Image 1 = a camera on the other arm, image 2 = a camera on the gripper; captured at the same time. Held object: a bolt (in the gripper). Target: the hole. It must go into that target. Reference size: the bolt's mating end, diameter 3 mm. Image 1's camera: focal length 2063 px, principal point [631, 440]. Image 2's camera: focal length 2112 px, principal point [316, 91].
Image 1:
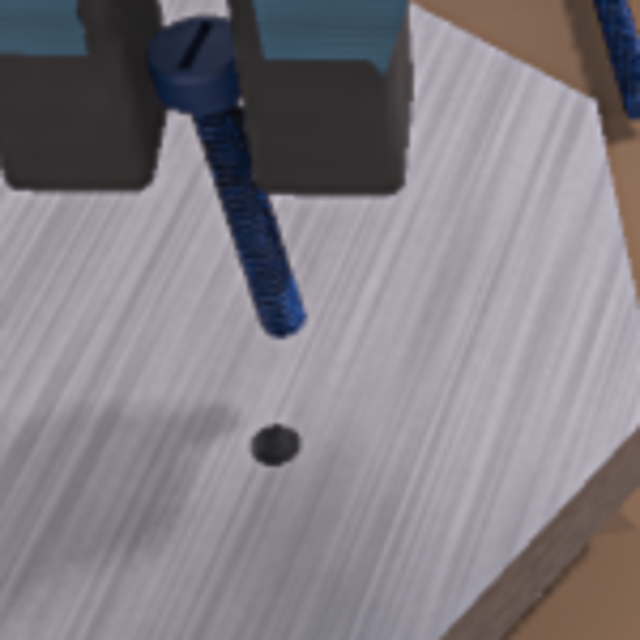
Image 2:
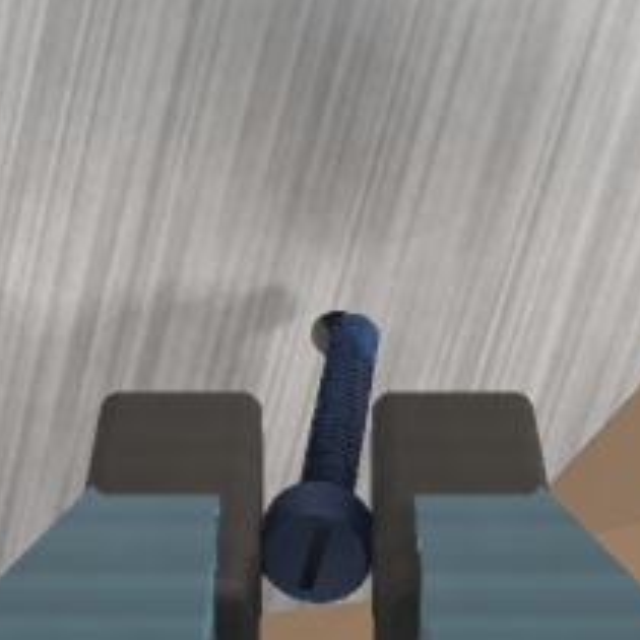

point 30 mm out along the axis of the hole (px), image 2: [342, 629]
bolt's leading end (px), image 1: [284, 322]
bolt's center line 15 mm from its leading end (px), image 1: [230, 153]
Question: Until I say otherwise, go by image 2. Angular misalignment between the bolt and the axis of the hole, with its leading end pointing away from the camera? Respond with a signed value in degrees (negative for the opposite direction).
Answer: 1
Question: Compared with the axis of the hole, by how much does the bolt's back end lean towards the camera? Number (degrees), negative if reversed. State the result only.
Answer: 1
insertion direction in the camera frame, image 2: [0.00, -0.39, 0.92]
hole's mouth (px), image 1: [275, 445]
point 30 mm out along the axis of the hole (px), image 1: [213, 112]
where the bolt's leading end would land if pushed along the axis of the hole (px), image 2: [353, 274]
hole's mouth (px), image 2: [337, 334]
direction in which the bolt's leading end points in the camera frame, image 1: [0.08, 0.61, 0.79]
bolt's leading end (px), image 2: [355, 333]
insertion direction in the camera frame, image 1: [-0.03, 0.60, 0.80]
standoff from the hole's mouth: 7 mm
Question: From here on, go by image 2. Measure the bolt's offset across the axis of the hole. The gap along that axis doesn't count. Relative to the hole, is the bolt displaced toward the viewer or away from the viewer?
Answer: Toward the viewer
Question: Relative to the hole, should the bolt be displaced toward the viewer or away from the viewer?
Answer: Away from the viewer
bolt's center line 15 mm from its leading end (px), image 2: [330, 469]
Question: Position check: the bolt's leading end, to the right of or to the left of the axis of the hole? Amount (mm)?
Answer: 1 mm right
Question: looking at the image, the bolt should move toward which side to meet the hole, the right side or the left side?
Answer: the left side
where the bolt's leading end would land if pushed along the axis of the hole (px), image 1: [296, 394]
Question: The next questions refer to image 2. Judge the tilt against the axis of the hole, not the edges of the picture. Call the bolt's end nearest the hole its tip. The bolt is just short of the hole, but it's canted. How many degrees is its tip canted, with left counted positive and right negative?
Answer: -6°
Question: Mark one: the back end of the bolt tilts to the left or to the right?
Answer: left
